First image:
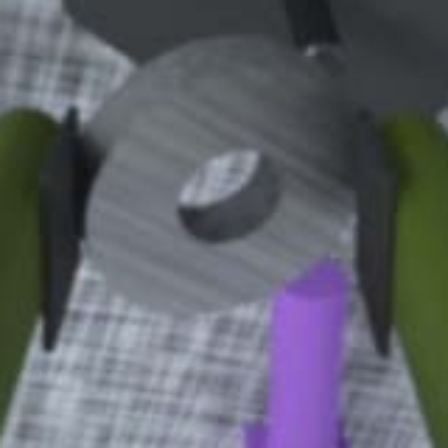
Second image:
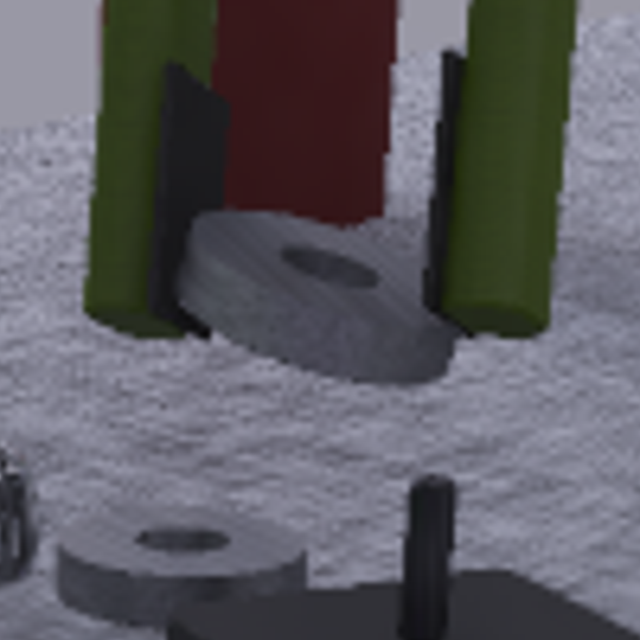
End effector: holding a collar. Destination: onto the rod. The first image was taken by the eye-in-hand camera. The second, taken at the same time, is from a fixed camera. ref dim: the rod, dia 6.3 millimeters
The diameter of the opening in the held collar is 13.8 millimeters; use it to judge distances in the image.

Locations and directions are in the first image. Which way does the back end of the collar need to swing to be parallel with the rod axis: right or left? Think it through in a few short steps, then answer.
Leading end at (208, 161)
10 mm back along its center line: (238, 208)
If it were straight, that would be at (216, 211)
The difference has a component of 21.7 px right
At about 8.37 px/mm, that's 21.7 / 8.37 = 2.6 mm
Its back end leans asin(2.6 / 10) = 15° that way, so its leading end points left
=> Left
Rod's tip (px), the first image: (323, 65)
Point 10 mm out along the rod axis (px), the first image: (335, 108)
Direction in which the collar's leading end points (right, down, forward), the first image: [-0.35, -0.56, 0.75]
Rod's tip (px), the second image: (433, 480)
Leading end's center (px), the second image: (311, 327)
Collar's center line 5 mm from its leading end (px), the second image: (323, 289)
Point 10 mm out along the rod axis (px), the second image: (440, 401)
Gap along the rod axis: 17.9 mm
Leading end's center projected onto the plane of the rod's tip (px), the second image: (303, 467)
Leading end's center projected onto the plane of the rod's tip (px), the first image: (196, 81)

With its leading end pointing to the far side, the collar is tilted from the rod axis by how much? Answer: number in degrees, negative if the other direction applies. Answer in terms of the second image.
5

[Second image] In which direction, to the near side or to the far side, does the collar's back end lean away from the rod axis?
Near side
